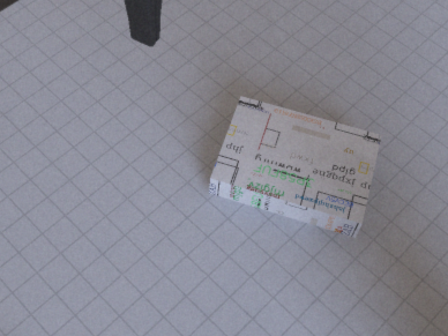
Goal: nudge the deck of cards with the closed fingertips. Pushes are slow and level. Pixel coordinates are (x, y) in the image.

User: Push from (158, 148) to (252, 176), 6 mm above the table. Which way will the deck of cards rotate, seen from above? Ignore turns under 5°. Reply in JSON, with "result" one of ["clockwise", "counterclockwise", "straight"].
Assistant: {"result": "counterclockwise"}
